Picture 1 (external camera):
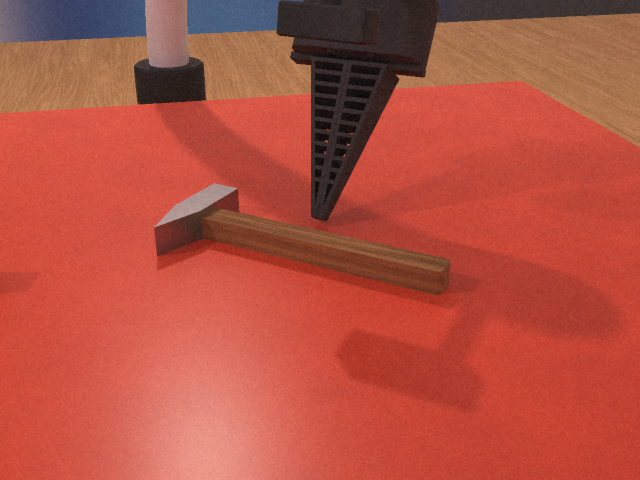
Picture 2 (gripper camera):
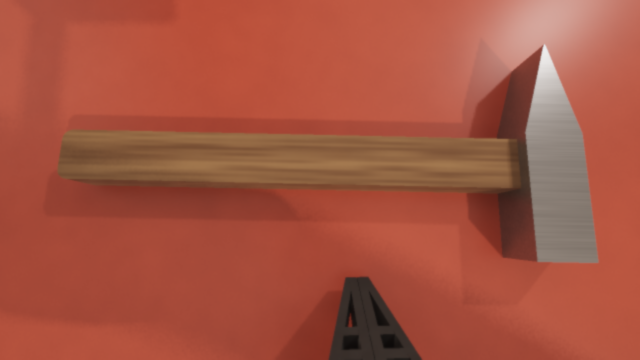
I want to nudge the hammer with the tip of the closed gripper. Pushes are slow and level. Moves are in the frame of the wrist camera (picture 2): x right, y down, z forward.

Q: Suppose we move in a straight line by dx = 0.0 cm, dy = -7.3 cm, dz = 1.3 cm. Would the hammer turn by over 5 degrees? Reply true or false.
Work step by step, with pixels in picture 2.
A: The push goes from (356, 286) to (353, 118).
In picture 2, it goes mostly up.
The center of mass is at (507, 172). Projected to the push's height, it's at (499, 175).
The push's line passes left of the center of mass.
Pushing up, left of the center of mass, turns it clockwise.
Answer: true

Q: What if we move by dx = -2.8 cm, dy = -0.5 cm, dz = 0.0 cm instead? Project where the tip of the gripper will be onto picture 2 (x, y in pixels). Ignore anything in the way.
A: (290, 273)
